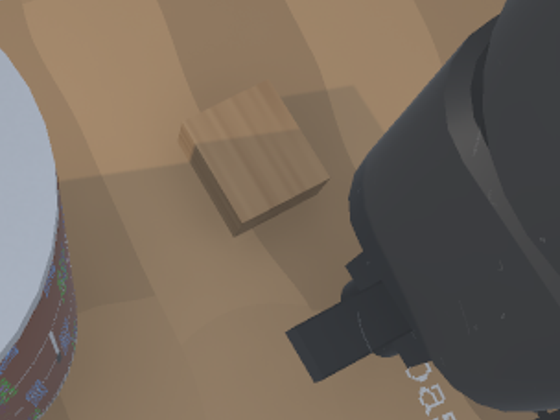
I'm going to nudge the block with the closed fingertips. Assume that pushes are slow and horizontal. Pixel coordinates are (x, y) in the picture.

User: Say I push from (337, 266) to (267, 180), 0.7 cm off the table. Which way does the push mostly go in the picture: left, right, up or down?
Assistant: up

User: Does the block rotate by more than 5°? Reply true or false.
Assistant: false
